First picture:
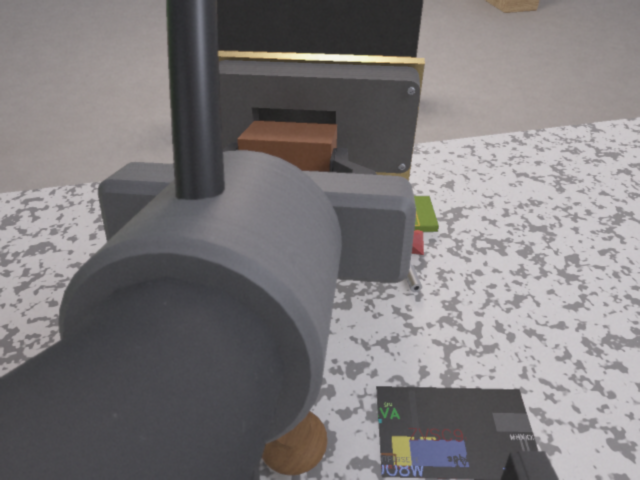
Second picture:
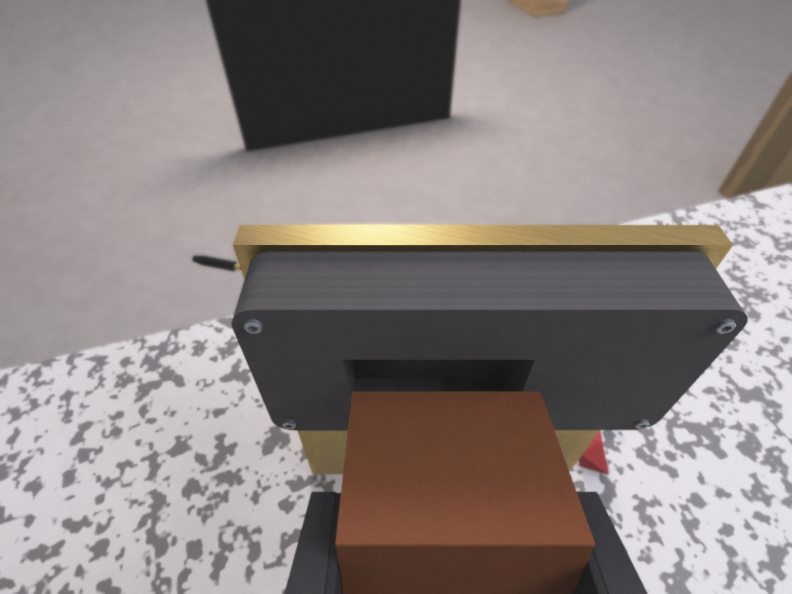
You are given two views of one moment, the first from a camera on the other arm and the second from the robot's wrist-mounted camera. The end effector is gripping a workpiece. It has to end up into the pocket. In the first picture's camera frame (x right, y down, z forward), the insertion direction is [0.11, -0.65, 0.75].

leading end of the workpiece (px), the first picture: [295, 150]
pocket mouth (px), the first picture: [294, 135]
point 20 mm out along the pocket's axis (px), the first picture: [289, 152]
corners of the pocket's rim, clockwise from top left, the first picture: [251, 107], [336, 111], [335, 162], [256, 158]
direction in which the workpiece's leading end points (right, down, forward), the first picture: [0.10, -0.45, 0.89]
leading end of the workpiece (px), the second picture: [442, 434]
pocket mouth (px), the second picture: [434, 394]
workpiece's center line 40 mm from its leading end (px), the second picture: [458, 586]
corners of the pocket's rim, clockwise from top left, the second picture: [342, 359], [535, 359], [510, 422], [351, 422]
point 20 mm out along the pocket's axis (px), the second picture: [438, 461]
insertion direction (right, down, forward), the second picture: [0.00, -0.74, 0.67]
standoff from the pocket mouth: 10 mm
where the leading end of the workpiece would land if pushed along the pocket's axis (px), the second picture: [440, 401]
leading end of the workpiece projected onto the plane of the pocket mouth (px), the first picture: [298, 141]

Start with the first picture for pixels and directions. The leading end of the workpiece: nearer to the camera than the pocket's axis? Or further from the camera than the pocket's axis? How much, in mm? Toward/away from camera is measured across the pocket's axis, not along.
further, 3 mm

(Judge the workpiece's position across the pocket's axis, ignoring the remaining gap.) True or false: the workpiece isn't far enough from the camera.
False

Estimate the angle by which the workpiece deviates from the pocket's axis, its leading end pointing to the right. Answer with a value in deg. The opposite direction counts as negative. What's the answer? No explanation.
+4

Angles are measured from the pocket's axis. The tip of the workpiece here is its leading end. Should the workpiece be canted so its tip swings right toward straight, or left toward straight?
Left

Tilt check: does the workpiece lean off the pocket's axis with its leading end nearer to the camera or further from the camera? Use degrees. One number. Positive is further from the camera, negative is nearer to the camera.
+14
